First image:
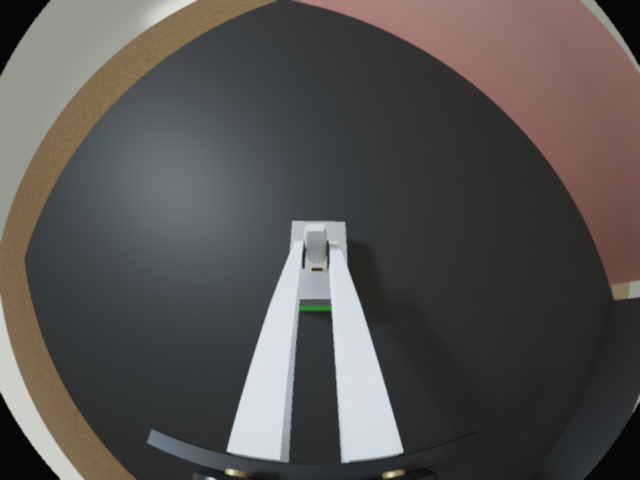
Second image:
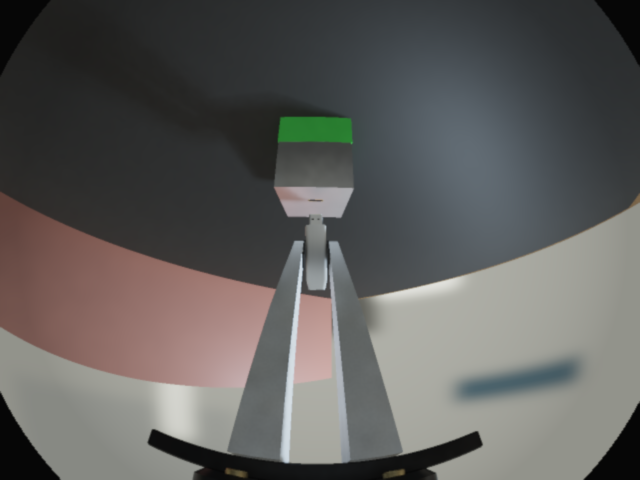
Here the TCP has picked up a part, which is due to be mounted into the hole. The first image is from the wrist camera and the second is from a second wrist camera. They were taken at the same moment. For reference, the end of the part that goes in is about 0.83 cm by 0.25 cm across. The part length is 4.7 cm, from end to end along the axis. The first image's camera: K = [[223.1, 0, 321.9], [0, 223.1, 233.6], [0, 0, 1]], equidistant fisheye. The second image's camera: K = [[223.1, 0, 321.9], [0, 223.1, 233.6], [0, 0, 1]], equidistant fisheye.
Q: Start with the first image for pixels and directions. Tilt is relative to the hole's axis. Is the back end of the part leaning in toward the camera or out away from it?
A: away
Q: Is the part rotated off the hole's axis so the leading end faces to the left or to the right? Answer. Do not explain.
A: right
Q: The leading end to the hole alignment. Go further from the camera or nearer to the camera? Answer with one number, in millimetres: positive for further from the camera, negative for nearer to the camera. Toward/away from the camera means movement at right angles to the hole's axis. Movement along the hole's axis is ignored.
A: -2
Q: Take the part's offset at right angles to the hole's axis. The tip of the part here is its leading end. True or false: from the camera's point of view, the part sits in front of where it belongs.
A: False
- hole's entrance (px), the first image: (316, 269)
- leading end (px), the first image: (316, 263)
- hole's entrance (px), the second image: (315, 200)
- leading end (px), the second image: (315, 214)
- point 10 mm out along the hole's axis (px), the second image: (315, 215)
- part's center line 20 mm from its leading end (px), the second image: (316, 246)
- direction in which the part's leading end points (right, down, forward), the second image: [-0.02, -0.99, 0.13]
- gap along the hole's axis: 9 mm
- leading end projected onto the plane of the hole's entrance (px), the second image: (315, 201)
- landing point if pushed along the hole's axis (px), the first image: (316, 267)
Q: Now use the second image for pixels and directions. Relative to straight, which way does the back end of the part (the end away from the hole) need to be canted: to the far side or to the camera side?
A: Camera side
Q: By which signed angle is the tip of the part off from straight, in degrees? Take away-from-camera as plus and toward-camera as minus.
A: -2°
